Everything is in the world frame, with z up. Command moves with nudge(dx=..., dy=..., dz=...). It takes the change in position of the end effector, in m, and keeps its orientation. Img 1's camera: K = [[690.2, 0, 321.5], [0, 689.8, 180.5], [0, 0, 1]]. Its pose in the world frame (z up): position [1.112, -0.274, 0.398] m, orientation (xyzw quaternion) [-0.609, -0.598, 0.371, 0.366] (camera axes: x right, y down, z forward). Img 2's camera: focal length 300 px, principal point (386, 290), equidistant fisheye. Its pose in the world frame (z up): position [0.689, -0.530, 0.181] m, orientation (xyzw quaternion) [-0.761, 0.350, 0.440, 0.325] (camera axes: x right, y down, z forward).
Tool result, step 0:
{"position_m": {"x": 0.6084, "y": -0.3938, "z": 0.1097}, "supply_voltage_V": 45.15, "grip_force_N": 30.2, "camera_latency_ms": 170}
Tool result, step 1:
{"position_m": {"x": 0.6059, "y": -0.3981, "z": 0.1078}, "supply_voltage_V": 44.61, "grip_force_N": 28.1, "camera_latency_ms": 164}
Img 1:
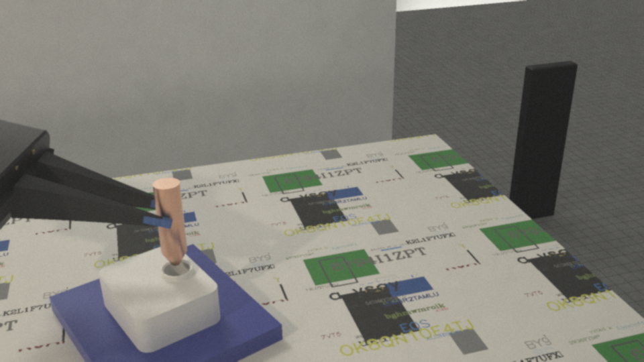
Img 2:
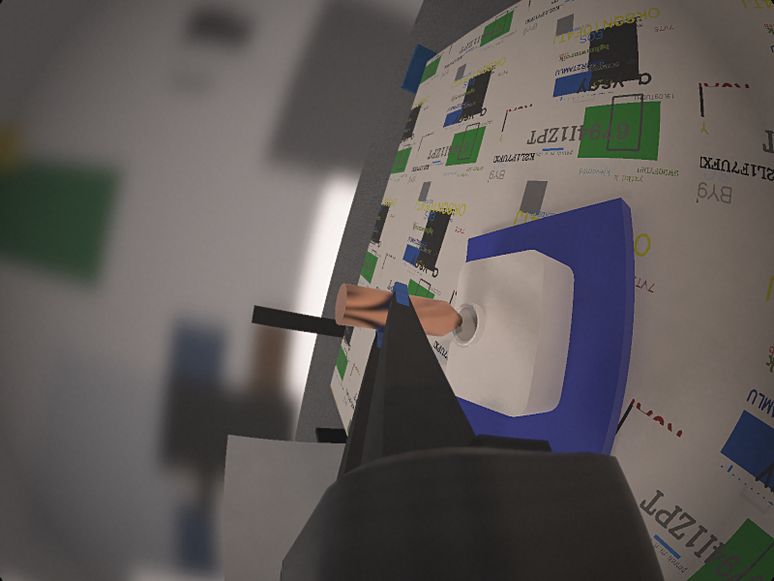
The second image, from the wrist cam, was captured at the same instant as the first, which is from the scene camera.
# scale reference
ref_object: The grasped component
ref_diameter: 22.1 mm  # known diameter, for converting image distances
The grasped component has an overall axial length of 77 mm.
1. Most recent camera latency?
164 ms

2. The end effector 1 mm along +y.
nudge(dx=0.0000, dy=0.0010, dz=0.0000)
